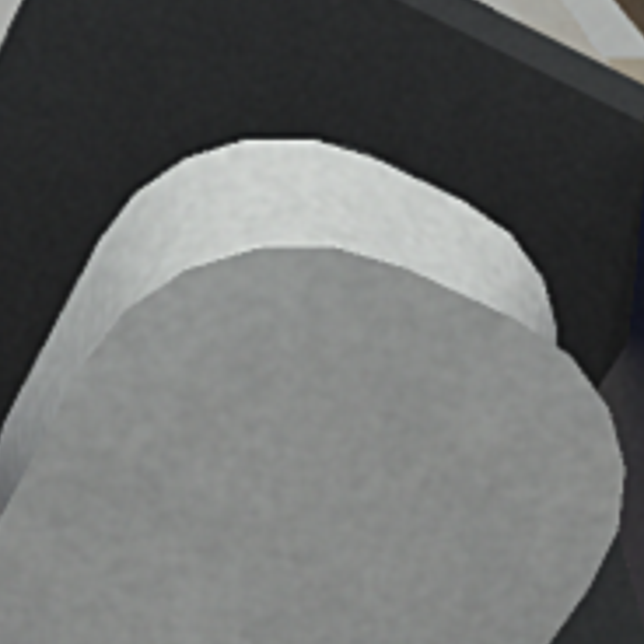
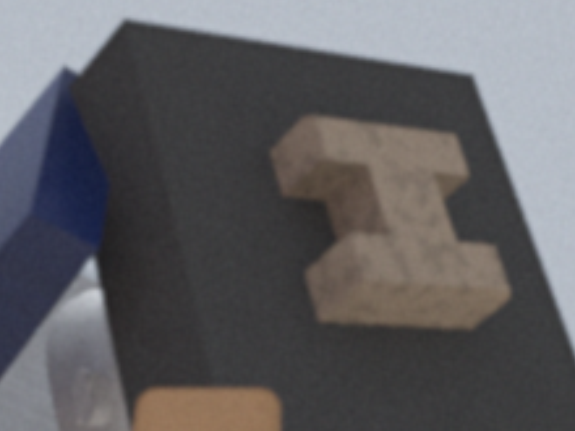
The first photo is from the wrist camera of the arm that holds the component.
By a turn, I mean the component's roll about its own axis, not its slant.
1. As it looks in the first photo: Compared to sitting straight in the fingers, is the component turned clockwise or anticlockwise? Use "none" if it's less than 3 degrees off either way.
Clockwise

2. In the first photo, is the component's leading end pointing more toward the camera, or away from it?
Away

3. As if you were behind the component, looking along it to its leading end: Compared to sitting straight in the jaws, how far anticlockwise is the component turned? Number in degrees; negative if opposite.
-27

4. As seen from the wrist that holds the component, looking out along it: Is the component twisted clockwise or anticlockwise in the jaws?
Clockwise

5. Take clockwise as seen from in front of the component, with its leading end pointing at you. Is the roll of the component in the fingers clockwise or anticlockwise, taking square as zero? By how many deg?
27 degrees anticlockwise
